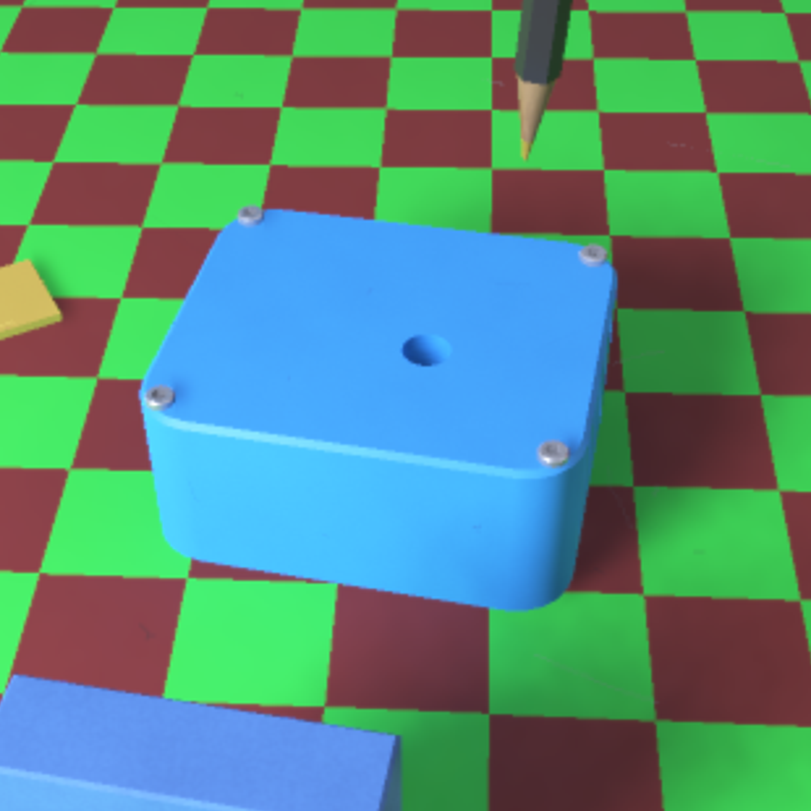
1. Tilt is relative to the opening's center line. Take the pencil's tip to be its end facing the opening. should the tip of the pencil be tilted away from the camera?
no
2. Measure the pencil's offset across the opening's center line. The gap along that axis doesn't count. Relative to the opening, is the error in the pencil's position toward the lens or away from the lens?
Away from the lens
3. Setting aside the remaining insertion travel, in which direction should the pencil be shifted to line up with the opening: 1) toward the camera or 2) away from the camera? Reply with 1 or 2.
1
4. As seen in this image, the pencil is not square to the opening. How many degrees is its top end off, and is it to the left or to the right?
4 degrees, to the right
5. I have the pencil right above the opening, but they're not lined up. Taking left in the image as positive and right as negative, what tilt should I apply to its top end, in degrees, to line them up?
4°
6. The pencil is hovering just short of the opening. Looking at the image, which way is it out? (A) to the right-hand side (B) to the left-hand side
A
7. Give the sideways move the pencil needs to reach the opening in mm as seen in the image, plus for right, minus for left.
-17.2 mm
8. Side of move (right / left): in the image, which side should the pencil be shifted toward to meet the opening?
Left
